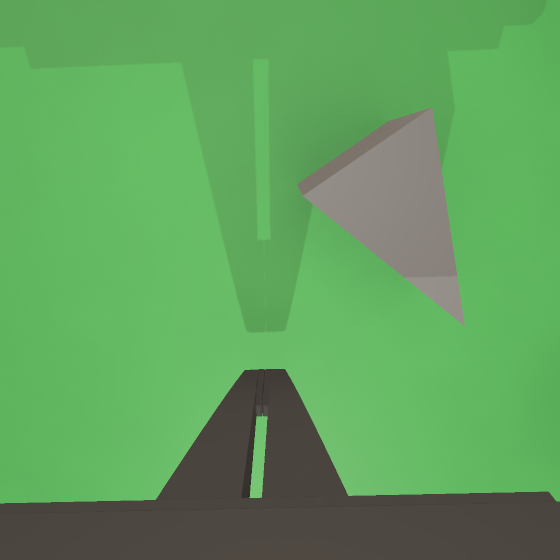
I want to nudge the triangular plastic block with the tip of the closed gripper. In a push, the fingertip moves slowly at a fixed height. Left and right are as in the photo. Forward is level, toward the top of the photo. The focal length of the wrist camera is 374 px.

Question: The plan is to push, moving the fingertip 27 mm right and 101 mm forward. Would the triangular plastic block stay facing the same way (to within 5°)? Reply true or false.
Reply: false
